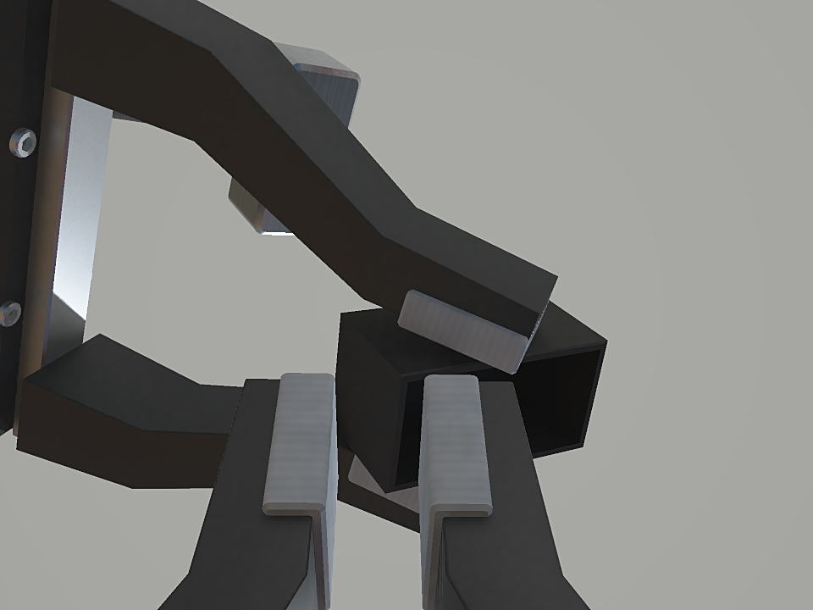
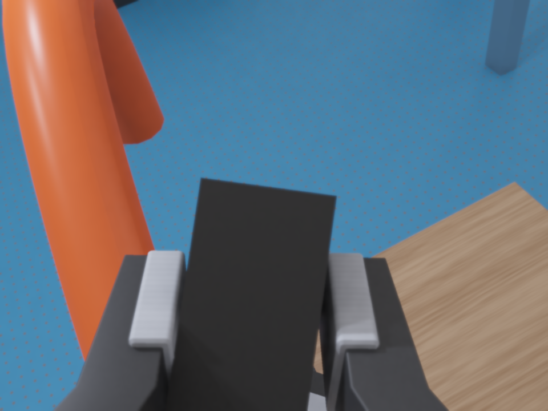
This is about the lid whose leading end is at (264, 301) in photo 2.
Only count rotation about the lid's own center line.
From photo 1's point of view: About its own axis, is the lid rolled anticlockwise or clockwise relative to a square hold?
anticlockwise

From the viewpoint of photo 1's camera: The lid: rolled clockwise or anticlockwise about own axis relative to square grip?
anticlockwise

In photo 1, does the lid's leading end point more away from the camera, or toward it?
toward

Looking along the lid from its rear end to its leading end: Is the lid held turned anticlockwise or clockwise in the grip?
clockwise

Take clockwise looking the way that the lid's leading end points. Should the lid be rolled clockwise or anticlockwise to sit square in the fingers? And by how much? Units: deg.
anticlockwise, 7 deg
